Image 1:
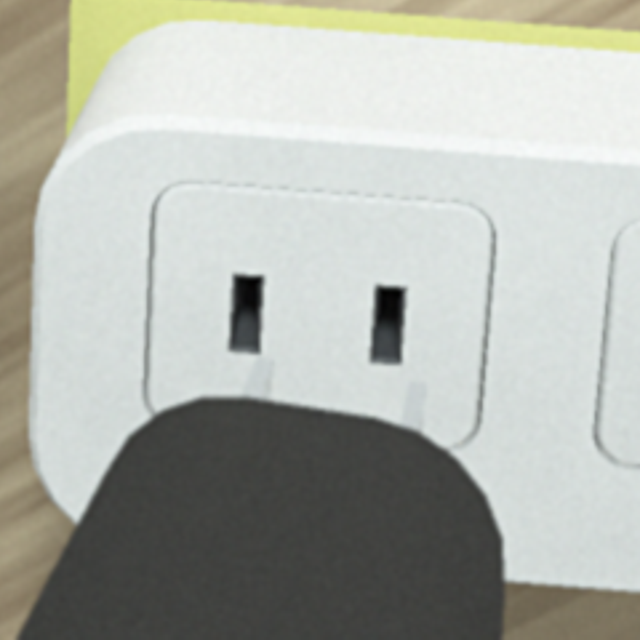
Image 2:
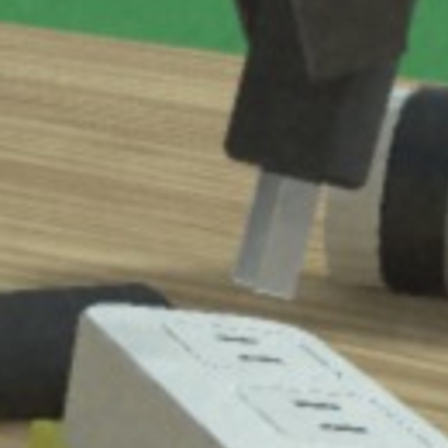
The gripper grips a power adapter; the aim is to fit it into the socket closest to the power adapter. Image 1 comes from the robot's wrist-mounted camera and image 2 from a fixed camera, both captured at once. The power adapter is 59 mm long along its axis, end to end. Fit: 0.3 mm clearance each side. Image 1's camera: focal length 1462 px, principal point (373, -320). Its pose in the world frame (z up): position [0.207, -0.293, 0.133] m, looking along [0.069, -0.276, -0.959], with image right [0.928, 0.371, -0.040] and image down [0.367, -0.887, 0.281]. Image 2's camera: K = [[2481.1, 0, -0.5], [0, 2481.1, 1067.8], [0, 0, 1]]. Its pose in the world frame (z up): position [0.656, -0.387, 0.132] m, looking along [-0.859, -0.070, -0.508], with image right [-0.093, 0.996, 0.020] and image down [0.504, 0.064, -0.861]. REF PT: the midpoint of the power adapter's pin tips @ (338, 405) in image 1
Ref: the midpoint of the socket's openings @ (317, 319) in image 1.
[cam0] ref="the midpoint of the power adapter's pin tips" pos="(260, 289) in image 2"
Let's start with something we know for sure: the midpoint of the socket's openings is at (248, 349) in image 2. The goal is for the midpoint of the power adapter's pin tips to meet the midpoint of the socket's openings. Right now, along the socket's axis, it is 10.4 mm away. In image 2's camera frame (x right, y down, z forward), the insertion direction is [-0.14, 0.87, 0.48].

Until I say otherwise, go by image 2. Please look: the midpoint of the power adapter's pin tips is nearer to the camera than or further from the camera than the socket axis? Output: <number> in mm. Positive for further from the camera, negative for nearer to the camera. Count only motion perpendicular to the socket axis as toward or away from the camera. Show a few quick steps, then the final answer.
Image 2: leading end at (260, 289), socket at (248, 349)
Image 1: leading end at (338, 405), socket at (317, 319)
Let g be the gap along the axis, d the offset away from image 2's camera, and s the offset to the right in image 2
s ≈ 0.1 mm
In image 2 it looks 9.6 mm out along the axis: 0.98 g + 0.2 d = 9.6
In image 1 it looks 2.6 mm across the axis (right is positive): -0.95 d + 0.3 s = 2.6
Solving: g = 10.3 mm, d = -2.7 mm
Answer: -2.7

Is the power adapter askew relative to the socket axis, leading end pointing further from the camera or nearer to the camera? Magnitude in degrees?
Nearer, 8°
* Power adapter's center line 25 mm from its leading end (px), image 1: (282, 605)
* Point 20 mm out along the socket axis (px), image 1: (298, 475)
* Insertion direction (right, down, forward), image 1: [0.03, -0.16, 0.99]
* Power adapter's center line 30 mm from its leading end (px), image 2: (311, 100)
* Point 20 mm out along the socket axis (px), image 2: (271, 227)
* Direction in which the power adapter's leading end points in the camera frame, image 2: [-0.23, 0.90, 0.36]
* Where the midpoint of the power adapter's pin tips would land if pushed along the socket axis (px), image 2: (248, 352)
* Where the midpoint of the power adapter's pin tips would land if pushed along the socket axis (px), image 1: (344, 329)
